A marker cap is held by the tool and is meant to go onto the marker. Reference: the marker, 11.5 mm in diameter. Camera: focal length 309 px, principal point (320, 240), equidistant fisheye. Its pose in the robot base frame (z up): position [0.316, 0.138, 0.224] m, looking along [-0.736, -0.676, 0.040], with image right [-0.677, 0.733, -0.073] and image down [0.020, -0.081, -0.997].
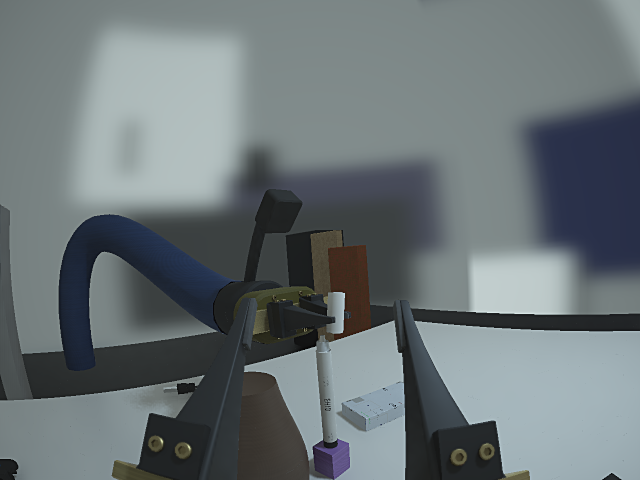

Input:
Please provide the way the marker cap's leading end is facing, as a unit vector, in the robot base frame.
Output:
[0.16, -0.02, -0.99]
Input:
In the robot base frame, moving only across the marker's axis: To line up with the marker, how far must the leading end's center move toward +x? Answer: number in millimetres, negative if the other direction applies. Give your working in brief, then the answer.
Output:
Move to the right ≈ -11.1 mm, along [-0.67, 0.74, 0.00]
Move away from the viewer ≈ 0.2 mm, along [-0.74, -0.67, 0.00]
x: -11.1 × -0.67 + 0.2 × -0.74 = 7.3 mm
Final answer: 7.3
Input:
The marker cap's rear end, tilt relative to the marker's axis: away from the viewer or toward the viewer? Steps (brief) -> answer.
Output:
If it were straight, the marker cap would be seen about 75° from end-on
It's seen about 81° from end-on
Its rear end leans 81 - 75 = 6° away from the viewer, so its leading end points toward the viewer
Final answer: away
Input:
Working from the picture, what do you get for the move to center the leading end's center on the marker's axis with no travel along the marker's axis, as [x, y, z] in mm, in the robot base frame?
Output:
[7.3, -8.4, 0.0]
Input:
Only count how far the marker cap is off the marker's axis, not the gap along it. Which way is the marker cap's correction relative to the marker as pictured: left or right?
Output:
Left
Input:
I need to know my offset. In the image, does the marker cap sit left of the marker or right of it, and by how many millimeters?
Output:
Right of it, 11.1 mm
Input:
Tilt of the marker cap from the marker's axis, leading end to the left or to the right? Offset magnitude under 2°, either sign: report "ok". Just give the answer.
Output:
left
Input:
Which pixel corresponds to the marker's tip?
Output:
(322, 335)
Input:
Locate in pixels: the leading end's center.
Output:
(334, 332)
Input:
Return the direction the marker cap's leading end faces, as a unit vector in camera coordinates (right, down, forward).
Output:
[-0.04, 0.99, -0.14]
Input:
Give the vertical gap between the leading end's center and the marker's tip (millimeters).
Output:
2.3
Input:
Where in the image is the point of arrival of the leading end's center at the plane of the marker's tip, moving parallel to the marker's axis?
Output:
(334, 334)
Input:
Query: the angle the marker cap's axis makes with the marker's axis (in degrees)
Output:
9
